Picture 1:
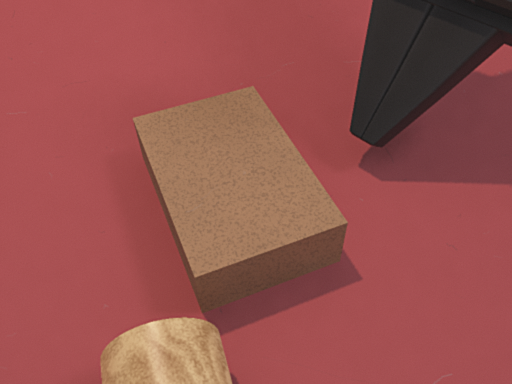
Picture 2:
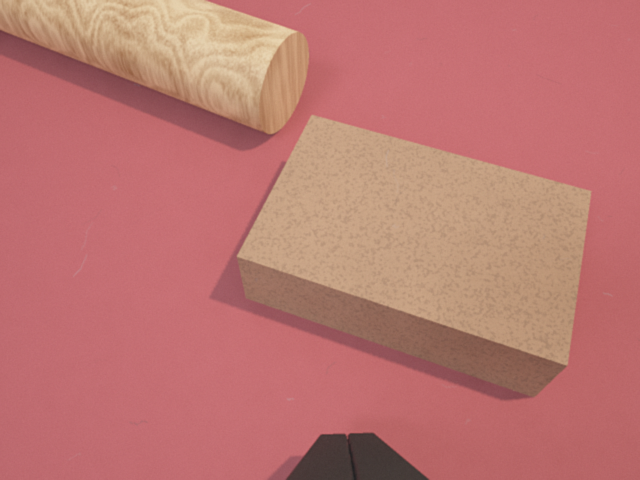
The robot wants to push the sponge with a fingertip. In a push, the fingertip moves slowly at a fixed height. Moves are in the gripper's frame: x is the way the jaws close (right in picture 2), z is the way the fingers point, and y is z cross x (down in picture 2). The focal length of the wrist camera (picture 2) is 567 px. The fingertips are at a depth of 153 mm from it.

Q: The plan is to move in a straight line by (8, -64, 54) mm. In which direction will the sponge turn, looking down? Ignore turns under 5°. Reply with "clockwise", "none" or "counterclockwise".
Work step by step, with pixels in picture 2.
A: The push goes from (347, 454) to (356, 205).
In picture 2, it goes mostly up.
The center of mass is at (414, 245).
The push's line passes left of the center of mass.
Pushing up, left of the center of mass, turns it clockwise.
Answer: clockwise
